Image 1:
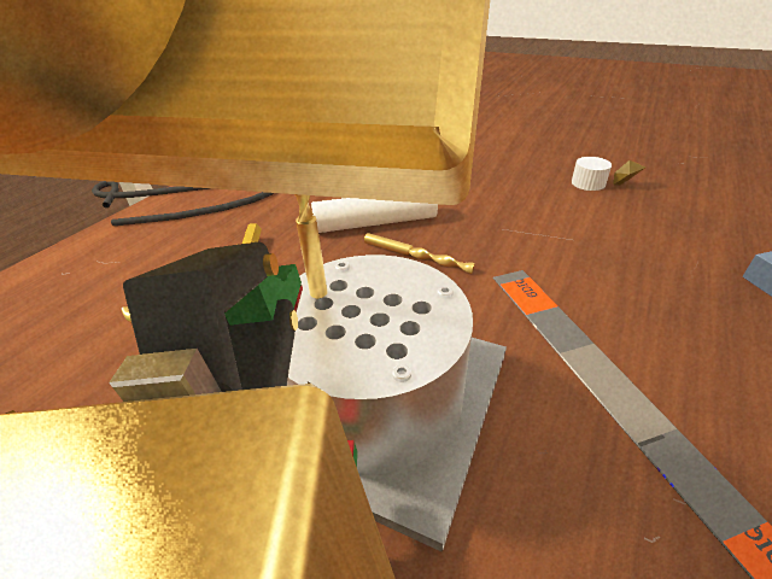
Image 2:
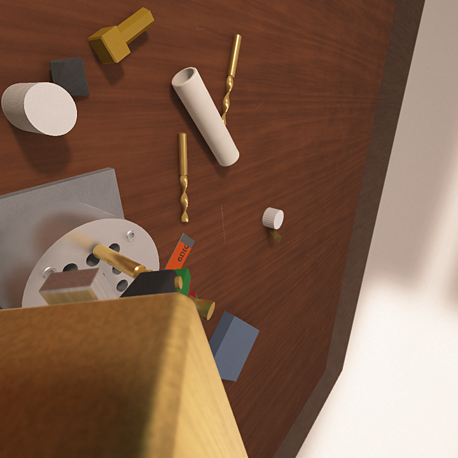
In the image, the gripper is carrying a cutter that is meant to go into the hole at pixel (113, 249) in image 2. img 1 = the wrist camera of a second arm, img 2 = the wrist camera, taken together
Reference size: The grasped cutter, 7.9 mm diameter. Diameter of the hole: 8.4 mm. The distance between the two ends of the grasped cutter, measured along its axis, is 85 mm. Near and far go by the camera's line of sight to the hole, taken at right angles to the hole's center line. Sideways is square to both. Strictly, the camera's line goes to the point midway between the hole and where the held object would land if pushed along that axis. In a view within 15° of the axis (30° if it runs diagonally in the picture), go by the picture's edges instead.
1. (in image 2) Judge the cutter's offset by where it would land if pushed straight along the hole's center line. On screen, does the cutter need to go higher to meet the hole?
Yes
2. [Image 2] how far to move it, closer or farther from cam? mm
farther, 10 mm
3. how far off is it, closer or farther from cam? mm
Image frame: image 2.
closer, 10 mm
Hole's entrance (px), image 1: (338, 285)
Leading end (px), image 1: (318, 293)
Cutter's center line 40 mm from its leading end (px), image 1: (305, 213)
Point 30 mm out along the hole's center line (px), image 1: (331, 228)
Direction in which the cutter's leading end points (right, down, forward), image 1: [0.04, 0.77, 0.64]
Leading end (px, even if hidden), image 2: (98, 250)
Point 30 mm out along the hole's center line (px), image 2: (145, 266)
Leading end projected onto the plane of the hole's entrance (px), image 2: (97, 249)
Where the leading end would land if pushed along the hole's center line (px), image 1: (319, 295)
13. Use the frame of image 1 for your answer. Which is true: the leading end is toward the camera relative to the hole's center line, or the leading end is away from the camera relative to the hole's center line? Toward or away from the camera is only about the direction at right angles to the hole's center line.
Toward
